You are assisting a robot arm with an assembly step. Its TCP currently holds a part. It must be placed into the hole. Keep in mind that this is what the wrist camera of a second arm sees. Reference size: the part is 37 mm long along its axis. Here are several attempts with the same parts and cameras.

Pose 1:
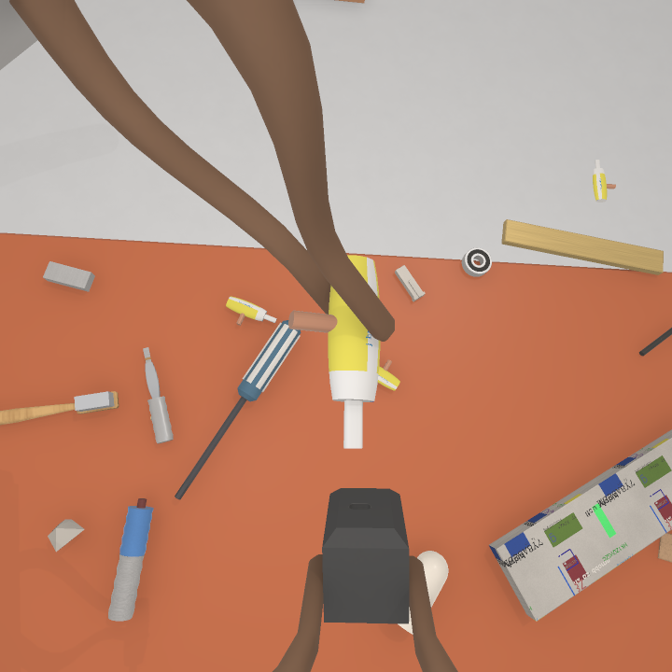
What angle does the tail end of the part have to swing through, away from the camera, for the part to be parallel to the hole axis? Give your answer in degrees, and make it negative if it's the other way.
-21

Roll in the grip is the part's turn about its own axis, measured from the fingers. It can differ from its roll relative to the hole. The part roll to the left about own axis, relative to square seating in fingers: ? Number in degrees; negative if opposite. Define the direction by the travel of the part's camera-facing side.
18

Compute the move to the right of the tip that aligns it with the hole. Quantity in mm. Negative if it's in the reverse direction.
1.1

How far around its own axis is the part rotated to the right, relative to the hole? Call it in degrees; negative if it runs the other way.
23

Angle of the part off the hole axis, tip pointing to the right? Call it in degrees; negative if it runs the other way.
-1

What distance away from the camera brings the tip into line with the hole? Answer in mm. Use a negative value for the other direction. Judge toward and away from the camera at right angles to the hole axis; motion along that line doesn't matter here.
0.1

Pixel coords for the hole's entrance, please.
[359, 506]

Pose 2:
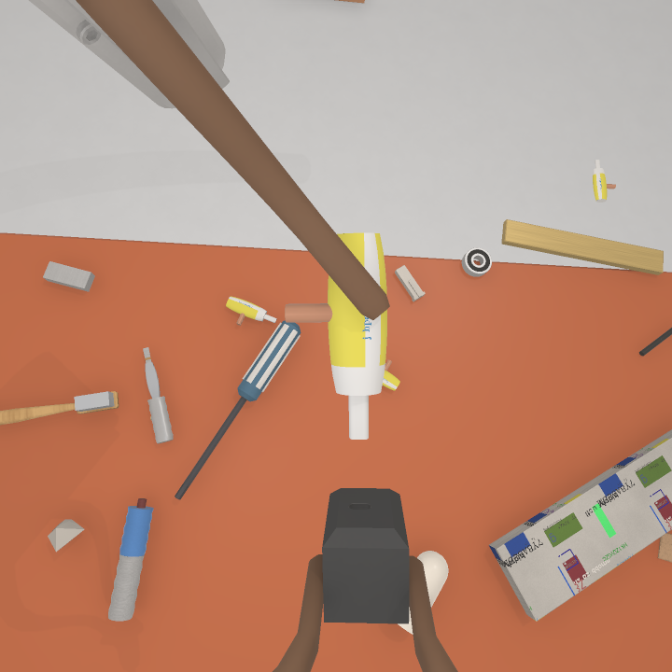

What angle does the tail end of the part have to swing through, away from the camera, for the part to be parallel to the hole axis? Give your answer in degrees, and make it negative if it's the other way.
0

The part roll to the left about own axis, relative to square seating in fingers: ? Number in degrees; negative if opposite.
0

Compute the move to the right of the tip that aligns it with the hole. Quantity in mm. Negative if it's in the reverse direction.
0.0

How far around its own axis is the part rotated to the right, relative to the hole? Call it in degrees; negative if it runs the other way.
0

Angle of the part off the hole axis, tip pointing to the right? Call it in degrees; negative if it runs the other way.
0

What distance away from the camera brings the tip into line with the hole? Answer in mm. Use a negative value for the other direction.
0.0

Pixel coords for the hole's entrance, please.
[359, 506]

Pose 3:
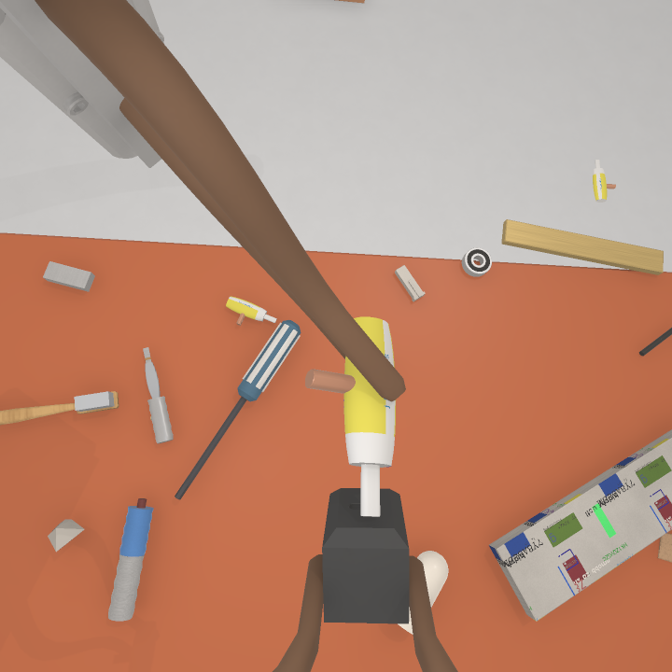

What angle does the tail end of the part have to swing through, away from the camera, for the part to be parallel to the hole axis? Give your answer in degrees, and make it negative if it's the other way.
-30

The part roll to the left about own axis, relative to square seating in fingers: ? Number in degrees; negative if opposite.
-13

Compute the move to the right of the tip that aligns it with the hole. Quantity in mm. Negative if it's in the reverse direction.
-1.9

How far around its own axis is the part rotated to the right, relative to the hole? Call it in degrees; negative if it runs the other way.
29

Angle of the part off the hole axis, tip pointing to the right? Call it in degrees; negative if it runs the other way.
-1

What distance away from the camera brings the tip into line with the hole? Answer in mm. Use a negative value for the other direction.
5.9

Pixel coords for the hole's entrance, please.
[359, 506]

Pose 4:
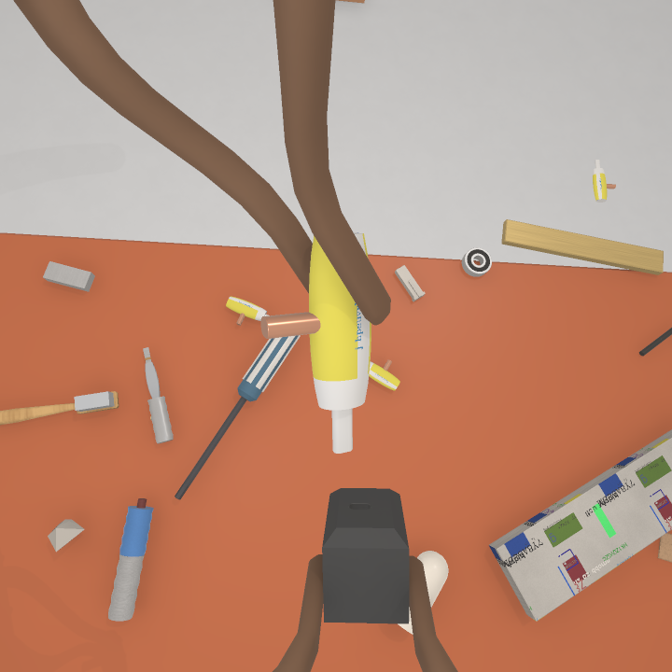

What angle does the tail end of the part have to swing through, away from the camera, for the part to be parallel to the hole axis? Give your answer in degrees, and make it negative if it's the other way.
6

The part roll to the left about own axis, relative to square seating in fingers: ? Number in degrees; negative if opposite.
17

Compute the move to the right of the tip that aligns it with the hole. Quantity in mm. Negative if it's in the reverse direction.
2.9

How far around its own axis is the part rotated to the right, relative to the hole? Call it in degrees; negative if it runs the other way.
26

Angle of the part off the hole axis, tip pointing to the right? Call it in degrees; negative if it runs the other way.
0

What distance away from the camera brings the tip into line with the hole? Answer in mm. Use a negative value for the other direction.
5.1

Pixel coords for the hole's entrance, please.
[359, 506]

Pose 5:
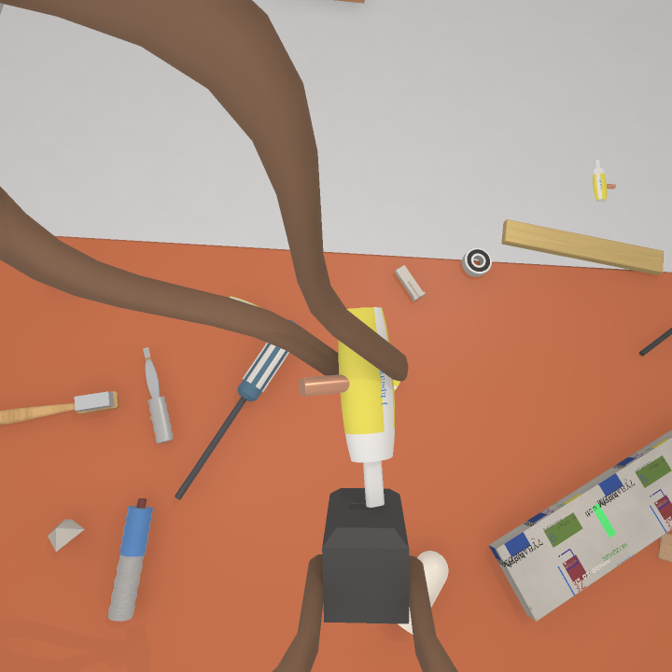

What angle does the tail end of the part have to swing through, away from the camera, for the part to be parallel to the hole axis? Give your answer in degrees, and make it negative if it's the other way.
-9

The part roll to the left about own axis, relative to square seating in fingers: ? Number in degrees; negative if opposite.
27

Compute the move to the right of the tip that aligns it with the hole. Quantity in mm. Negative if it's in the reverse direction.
-2.9

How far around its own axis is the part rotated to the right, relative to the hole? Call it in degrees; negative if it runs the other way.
24

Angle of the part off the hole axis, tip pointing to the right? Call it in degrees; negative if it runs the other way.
3

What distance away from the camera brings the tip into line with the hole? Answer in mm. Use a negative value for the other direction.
0.1

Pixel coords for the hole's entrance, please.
[359, 506]

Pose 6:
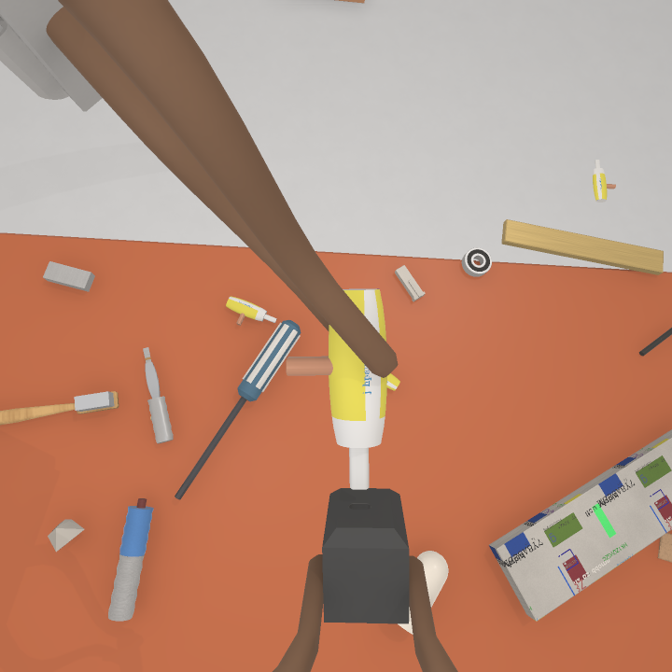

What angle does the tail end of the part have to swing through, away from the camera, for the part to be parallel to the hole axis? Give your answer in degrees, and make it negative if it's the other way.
0

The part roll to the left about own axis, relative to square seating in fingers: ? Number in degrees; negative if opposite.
20

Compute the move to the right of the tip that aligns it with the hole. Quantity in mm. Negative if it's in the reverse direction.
0.0

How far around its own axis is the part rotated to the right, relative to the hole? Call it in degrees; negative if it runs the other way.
0

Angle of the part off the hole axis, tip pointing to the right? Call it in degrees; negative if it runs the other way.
0

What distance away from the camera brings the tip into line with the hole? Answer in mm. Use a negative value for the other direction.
0.0

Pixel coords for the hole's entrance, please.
[359, 506]

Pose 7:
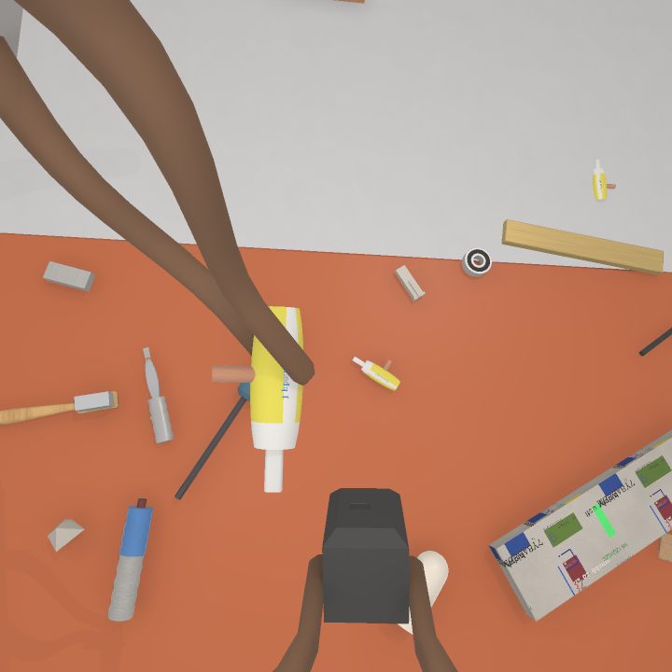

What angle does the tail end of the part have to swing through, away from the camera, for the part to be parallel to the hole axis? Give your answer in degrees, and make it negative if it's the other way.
-10

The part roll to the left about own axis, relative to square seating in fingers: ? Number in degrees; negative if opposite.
28

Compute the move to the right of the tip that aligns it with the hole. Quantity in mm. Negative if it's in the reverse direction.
16.6

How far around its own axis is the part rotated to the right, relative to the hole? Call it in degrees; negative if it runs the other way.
11

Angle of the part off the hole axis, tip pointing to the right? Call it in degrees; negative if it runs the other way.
-3

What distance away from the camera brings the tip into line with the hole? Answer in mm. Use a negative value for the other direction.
-7.0

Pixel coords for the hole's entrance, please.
[359, 506]

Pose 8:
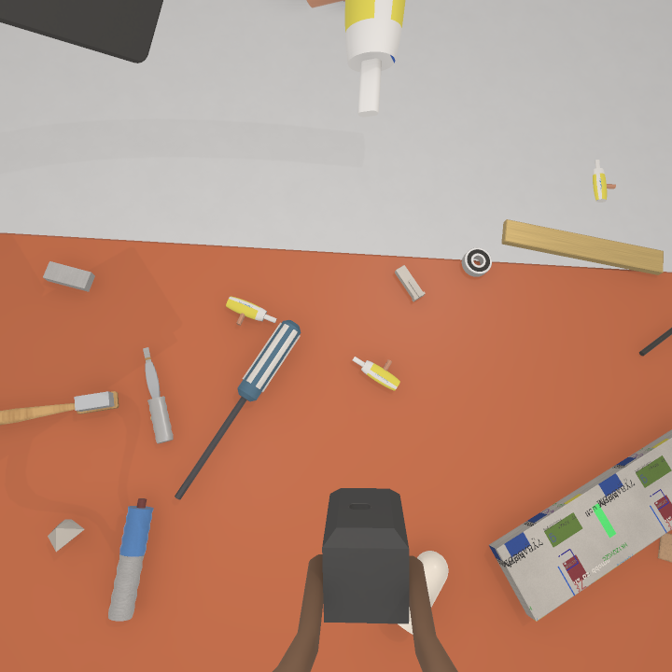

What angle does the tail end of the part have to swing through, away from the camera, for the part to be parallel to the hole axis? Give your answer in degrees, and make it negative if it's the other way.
-9

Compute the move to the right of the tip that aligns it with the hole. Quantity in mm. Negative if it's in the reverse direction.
-2.2

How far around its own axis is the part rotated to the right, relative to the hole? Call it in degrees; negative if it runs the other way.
-20

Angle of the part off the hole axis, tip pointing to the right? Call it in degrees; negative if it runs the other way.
-4

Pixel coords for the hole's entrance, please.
[359, 506]
